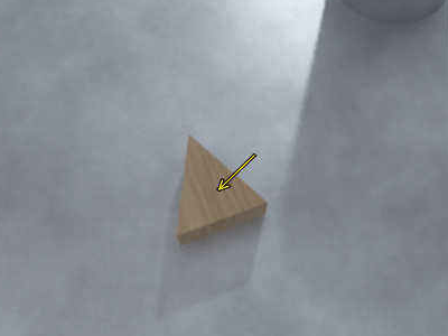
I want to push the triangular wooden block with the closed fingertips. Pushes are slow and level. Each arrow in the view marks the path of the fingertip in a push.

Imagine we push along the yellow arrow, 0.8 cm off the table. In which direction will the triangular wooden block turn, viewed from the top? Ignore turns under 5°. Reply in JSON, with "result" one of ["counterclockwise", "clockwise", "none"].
{"result": "none"}
